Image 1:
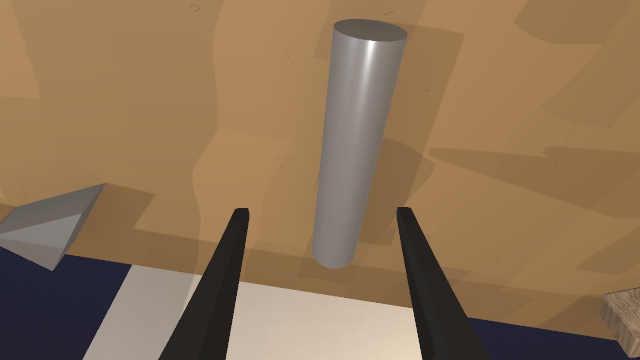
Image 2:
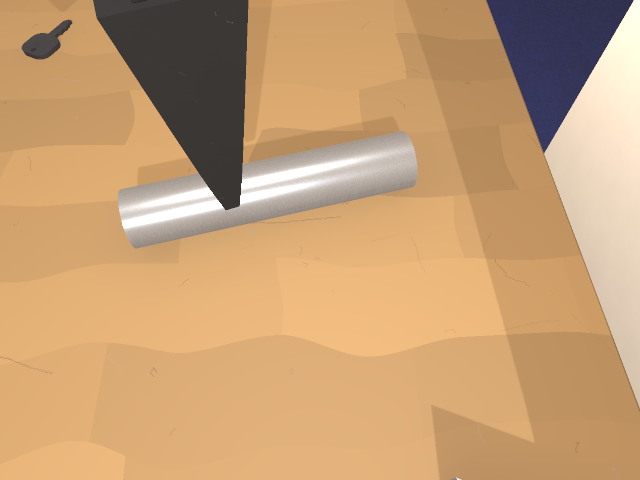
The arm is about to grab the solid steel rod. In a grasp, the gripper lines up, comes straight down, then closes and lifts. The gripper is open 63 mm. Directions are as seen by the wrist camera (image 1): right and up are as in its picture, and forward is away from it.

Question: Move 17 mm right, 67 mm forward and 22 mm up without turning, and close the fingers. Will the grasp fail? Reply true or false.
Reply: false
